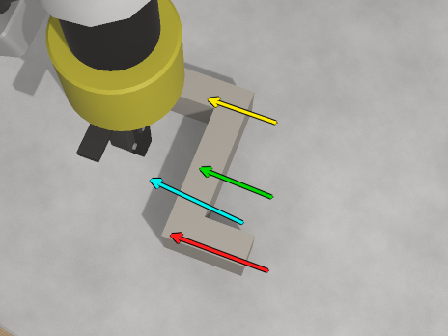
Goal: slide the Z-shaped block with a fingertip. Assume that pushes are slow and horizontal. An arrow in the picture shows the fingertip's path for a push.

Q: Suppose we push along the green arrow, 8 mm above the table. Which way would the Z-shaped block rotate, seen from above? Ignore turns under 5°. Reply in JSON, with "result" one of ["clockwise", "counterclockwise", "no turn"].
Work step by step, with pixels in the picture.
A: The push goes from (271, 196) to (201, 169).
In the picture, it goes mostly left.
The center of mass is at (209, 169).
The push's line passes through the center of mass.
Pushing left, through the center of mass, slides it with almost no turn.
Answer: {"result": "no turn"}
